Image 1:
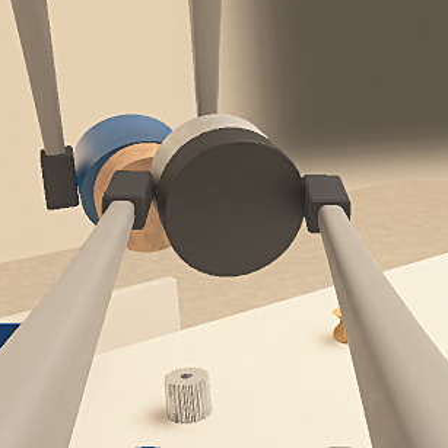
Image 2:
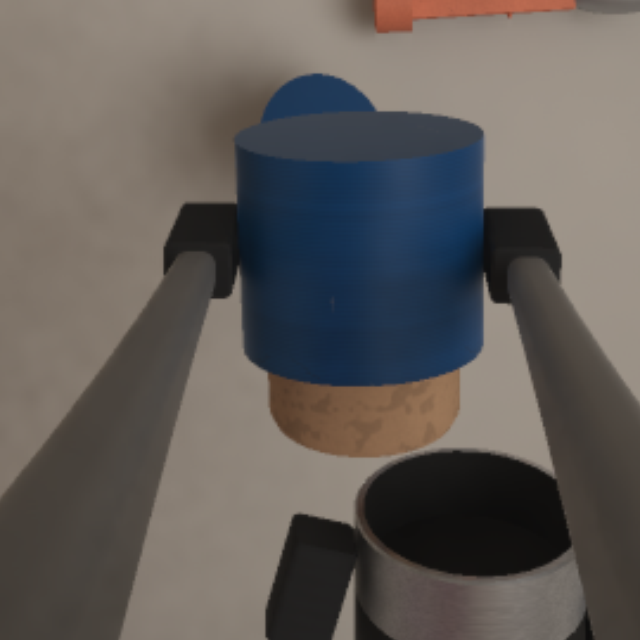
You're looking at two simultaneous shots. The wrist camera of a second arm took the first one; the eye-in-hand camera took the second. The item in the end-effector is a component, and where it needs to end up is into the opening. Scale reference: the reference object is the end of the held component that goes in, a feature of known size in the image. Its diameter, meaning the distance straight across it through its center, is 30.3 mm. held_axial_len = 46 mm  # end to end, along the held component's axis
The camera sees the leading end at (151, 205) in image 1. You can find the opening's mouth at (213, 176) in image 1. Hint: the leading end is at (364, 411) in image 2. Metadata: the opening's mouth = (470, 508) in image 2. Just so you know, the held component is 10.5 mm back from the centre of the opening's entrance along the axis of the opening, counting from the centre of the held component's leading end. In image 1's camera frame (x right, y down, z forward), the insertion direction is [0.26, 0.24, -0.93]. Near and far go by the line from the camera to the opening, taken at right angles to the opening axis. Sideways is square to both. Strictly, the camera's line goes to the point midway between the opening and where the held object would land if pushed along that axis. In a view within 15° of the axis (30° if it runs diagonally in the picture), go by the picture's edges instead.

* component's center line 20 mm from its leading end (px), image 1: (140, 182)
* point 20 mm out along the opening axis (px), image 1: (197, 153)
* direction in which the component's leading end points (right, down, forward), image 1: [0.28, 0.22, -0.94]
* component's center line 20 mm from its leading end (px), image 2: (362, 293)
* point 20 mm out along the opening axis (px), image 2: (473, 388)
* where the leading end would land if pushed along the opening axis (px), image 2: (364, 470)
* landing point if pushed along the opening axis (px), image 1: (157, 220)
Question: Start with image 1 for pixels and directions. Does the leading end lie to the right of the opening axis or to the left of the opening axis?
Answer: left
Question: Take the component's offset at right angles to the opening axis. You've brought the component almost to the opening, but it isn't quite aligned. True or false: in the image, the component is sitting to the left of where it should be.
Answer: True
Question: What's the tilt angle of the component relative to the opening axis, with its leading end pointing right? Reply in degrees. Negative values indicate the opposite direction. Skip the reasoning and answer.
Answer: 1
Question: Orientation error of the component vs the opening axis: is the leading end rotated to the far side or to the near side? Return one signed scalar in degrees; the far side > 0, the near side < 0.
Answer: -1
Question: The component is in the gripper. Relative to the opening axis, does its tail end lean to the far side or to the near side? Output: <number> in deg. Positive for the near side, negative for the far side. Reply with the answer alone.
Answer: -1
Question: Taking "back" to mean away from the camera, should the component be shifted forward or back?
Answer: forward
